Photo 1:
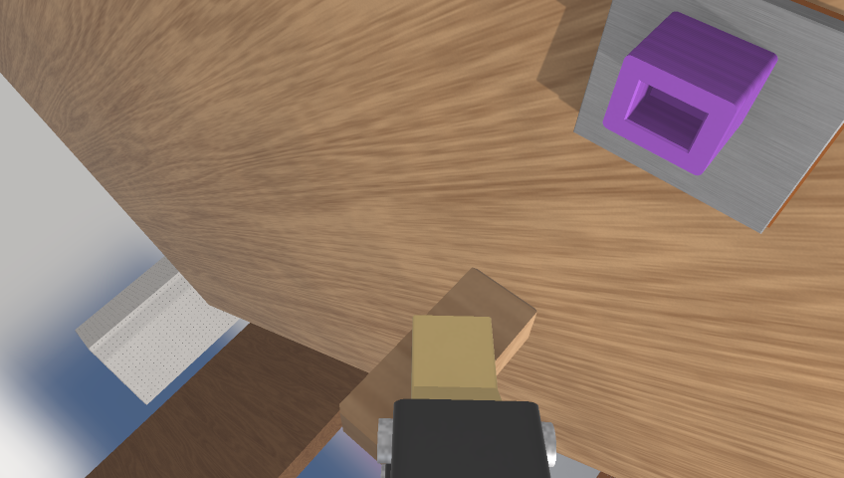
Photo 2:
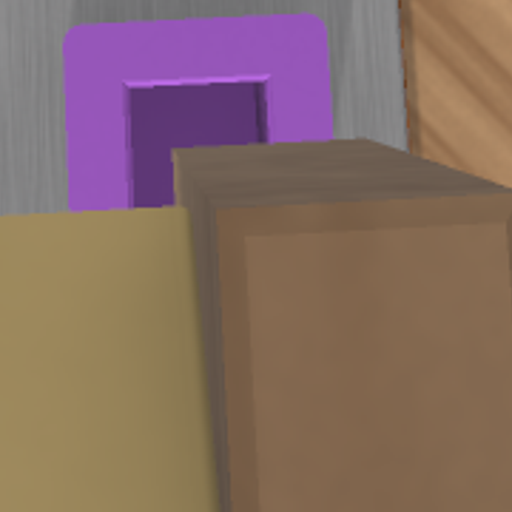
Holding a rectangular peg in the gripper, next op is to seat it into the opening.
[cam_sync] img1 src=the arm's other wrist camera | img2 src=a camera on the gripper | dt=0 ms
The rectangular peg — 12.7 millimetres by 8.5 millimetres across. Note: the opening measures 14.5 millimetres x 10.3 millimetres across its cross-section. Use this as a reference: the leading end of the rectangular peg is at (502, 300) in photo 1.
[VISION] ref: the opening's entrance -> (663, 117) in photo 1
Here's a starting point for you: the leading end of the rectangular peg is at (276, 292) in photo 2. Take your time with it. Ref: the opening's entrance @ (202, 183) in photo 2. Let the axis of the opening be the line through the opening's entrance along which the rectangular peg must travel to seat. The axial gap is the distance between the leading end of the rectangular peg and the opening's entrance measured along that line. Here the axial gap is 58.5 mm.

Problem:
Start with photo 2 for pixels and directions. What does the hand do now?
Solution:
It's lined up and straight, so push it straight in.
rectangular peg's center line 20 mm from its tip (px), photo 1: (425, 385)
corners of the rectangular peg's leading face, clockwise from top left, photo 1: (477, 269), (535, 308), (527, 330), (473, 292)
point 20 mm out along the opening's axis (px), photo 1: (616, 169)
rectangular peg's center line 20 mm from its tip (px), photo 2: (333, 371)
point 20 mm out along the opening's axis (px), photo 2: (219, 205)
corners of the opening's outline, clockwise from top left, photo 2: (129, 87), (265, 80), (277, 281), (137, 288)
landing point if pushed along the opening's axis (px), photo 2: (202, 191)
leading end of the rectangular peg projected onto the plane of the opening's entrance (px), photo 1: (666, 118)
